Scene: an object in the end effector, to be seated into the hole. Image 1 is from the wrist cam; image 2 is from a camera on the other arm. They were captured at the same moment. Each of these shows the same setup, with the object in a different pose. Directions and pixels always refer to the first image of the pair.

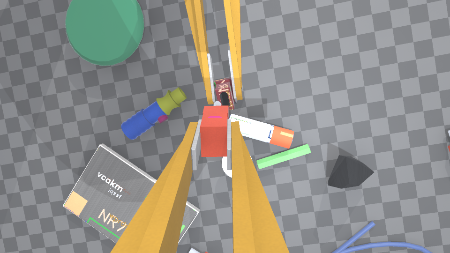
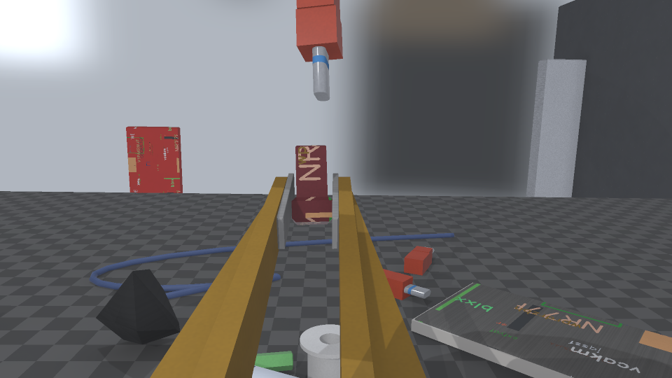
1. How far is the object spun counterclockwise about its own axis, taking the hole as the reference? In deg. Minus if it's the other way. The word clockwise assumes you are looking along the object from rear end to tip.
-12.0

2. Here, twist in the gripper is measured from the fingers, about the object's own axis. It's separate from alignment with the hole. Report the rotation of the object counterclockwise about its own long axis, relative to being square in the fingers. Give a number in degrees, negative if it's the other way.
0.0

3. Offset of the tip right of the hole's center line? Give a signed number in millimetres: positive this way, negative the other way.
-4

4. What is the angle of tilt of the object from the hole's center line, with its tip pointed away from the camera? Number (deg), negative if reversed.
0.0

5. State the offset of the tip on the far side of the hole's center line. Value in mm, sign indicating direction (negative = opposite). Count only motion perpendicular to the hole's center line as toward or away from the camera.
1

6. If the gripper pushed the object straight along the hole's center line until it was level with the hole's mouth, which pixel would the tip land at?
(218, 100)

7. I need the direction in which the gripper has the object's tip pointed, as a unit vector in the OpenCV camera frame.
[0.01, -0.36, 0.93]

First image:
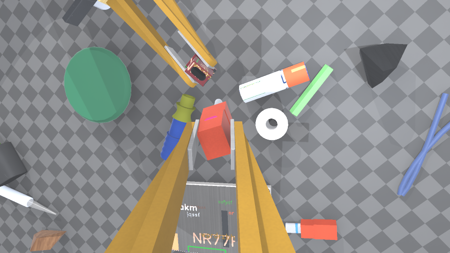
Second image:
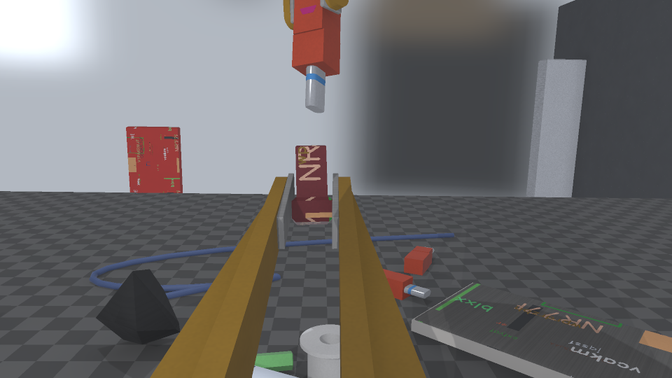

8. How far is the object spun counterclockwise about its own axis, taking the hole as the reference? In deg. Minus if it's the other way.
-29.8

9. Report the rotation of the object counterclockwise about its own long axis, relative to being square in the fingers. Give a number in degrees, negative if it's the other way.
18.6

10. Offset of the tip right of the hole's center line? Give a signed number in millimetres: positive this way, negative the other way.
15

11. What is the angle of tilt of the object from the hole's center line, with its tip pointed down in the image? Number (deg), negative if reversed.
-2.8

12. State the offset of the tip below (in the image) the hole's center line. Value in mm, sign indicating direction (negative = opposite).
16

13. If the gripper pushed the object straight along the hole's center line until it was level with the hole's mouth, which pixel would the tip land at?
(221, 97)

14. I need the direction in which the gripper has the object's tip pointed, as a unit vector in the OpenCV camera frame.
[0.04, -0.40, 0.91]
